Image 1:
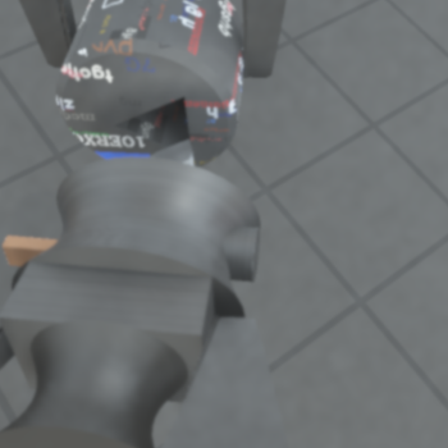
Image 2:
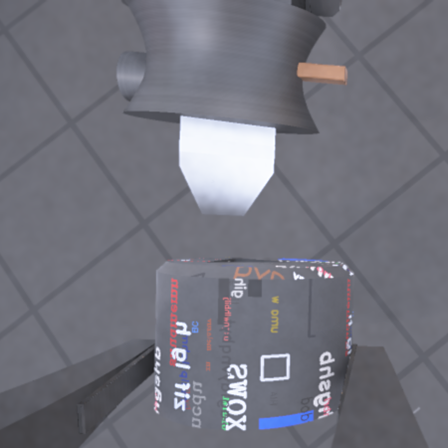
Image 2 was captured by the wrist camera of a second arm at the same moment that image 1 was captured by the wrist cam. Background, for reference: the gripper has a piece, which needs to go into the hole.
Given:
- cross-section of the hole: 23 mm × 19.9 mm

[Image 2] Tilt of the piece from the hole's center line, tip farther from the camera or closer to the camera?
farther
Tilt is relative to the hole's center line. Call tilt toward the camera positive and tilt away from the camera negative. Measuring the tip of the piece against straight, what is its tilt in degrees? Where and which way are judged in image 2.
-7°
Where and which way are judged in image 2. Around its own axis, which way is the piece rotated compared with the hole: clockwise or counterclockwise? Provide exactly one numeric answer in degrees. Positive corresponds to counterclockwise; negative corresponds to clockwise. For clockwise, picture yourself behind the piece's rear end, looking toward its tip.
0
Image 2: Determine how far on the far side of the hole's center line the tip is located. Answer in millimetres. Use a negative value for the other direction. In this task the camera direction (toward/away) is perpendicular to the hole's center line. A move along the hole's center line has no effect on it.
-0.8
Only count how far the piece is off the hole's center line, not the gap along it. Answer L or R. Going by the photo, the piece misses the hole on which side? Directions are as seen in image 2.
L
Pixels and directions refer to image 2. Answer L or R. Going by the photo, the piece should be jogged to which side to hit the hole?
R
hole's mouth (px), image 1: [163, 127]
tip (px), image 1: [179, 153]
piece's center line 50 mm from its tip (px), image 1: [126, 314]
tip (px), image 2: [220, 213]
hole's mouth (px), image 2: [247, 260]
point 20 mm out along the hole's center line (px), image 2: [249, 183]
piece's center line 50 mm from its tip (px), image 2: [229, 6]
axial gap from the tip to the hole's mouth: 11.8 mm
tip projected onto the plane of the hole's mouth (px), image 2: [219, 260]
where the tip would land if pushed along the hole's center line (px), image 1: [186, 121]
